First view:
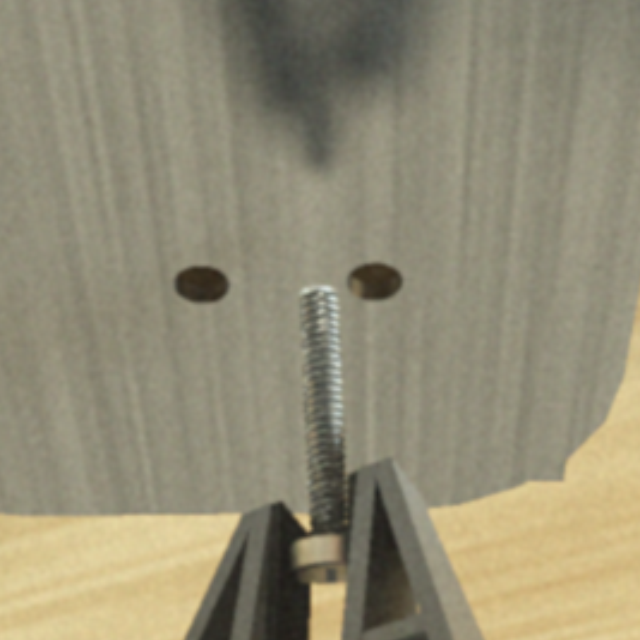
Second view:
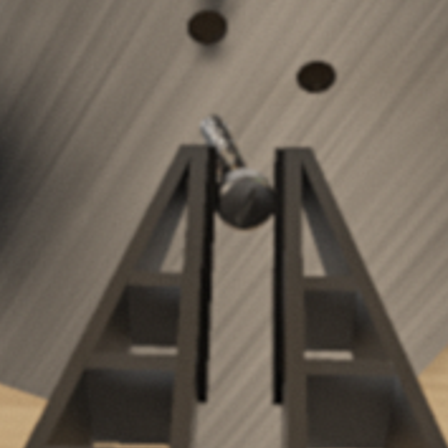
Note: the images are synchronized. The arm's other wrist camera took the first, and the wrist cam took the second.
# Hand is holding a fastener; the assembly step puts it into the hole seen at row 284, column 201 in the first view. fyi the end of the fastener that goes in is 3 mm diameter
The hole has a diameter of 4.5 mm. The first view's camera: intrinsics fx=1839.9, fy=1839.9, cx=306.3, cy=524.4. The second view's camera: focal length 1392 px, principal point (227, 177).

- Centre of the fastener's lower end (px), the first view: (318, 293)
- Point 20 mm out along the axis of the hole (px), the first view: (191, 486)
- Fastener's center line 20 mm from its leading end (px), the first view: (330, 550)
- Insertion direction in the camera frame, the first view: [0.01, -0.82, 0.57]
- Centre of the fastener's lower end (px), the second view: (213, 126)
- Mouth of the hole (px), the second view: (316, 77)
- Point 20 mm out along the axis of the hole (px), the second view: (332, 191)
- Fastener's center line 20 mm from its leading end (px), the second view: (243, 197)
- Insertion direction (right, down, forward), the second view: [-0.03, -0.63, 0.78]
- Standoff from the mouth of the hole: 7.2 mm
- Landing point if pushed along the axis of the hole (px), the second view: (211, 88)
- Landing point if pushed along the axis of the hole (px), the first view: (318, 223)
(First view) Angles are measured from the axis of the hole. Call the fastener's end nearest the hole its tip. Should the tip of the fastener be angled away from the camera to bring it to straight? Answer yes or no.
yes
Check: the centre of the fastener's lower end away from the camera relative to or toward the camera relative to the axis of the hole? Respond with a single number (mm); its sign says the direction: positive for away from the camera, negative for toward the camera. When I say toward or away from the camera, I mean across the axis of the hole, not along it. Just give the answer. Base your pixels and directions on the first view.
-7.4
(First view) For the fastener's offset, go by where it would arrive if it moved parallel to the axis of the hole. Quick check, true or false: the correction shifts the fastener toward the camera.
False
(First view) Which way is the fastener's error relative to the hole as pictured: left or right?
Right
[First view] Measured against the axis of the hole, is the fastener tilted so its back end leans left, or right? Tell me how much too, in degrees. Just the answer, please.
Right, 3°
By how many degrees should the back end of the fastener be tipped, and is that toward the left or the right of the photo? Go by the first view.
3°, toward the left.
